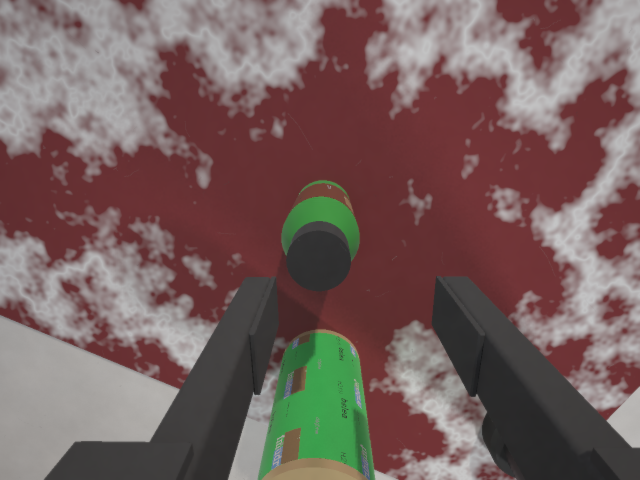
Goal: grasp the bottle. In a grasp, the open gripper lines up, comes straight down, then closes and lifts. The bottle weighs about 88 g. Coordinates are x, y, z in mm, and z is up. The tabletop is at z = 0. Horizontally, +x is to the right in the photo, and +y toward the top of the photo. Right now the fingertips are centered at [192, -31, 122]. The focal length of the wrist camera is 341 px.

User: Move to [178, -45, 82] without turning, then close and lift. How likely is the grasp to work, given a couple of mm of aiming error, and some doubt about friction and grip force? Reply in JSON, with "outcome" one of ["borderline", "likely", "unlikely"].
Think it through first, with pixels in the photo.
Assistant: Open fingertips: [262, 288] and [381, 287]
Their height above the table: 82 mm
Way in: clear.
The fingers overlap it by 8 mm from their tips.
They meet a corner or a slope.
That's too steep for friction to hold.
Answer: {"outcome": "unlikely"}
